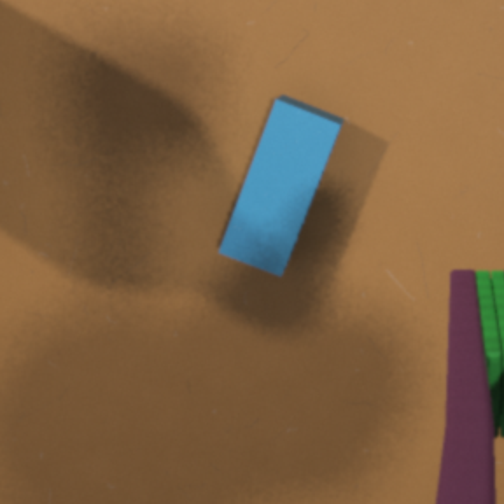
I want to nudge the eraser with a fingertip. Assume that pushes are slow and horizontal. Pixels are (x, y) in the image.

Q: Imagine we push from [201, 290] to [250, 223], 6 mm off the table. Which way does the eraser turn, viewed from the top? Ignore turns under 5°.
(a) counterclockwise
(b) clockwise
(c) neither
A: c
